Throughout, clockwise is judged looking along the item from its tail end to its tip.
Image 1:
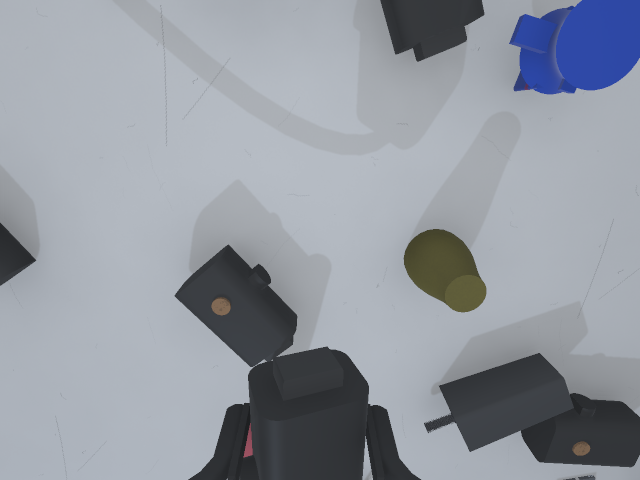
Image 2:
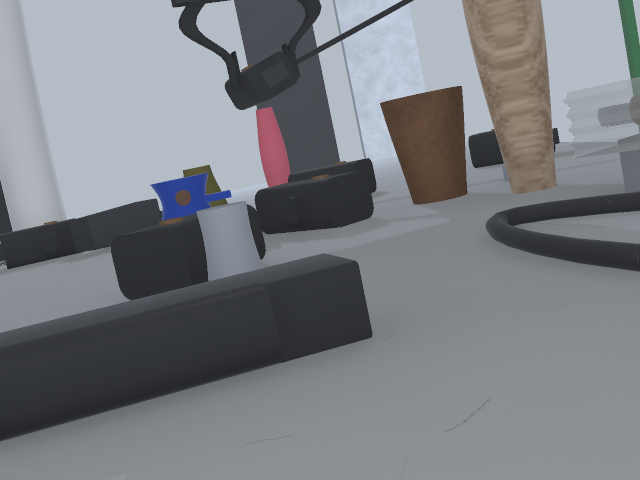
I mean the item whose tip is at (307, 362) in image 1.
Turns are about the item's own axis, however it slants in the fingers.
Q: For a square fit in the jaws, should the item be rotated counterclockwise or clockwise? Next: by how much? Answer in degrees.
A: counterclockwise, 20°
